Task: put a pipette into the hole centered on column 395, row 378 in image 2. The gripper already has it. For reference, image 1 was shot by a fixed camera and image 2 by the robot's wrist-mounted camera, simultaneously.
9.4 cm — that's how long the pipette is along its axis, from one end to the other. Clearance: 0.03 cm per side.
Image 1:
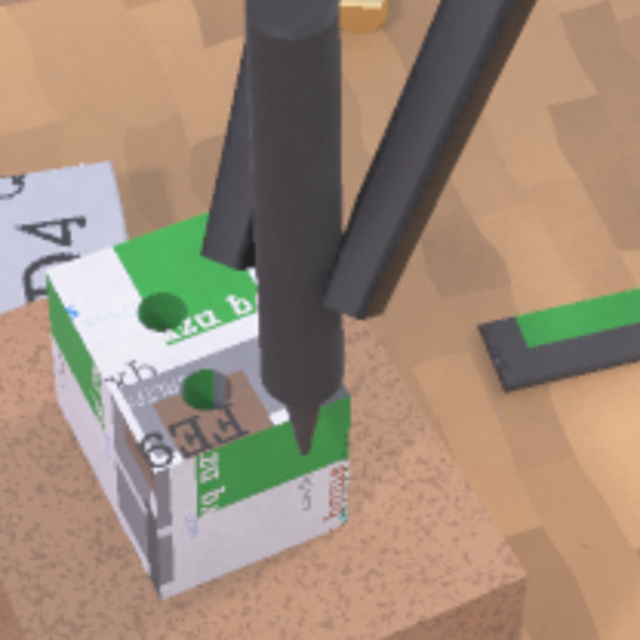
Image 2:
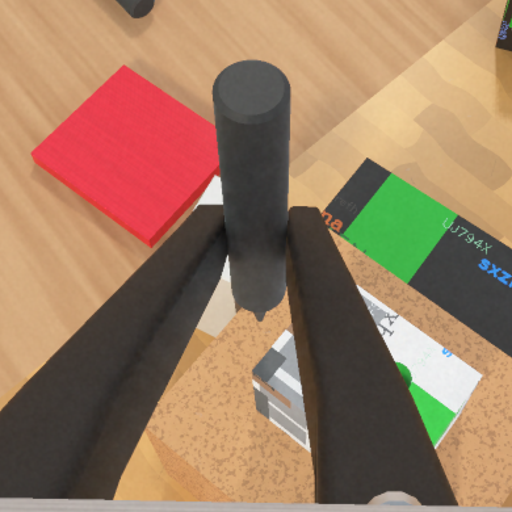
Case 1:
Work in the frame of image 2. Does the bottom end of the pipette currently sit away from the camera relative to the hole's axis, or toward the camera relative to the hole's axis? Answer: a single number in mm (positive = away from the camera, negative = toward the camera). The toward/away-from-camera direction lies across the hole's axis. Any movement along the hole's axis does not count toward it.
+10.8

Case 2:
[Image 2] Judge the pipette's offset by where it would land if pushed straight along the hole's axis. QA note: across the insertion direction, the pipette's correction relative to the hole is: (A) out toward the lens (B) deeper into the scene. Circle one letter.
A

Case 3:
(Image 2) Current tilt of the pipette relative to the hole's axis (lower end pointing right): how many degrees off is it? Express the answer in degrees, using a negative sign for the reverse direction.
-1

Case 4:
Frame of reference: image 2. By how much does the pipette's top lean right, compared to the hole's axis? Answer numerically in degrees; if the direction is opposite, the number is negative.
+1

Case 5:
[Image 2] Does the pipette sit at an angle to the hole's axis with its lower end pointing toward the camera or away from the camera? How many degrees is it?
Toward, 1 degree

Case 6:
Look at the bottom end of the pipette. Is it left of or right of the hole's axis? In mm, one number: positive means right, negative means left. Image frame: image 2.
-32.7

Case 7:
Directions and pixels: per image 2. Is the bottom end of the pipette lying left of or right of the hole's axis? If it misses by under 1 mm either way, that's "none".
Left
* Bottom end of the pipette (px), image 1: [304, 452]
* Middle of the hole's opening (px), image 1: [162, 312]
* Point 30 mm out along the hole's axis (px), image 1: [156, 181]
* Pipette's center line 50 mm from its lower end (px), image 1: [298, 231]
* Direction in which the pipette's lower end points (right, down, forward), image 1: [0.00, 0.73, 0.68]
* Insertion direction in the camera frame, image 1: [-0.02, 0.74, 0.67]
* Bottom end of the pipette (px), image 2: [259, 319]
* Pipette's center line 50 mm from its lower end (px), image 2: [256, 222]
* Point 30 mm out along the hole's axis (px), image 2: [409, 333]
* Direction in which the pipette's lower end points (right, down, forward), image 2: [-0.05, 0.50, 0.86]
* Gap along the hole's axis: 0.2 mm
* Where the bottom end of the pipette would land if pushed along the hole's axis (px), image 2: [260, 319]
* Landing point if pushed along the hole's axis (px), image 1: [304, 452]

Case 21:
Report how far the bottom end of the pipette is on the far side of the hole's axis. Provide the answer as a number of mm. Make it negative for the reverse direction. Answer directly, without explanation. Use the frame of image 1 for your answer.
-27.3

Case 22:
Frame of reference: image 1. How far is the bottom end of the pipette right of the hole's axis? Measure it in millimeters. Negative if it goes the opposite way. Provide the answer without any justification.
+21.0

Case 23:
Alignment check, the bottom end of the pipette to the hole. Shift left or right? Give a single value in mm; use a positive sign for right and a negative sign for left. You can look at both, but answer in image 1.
-21.0
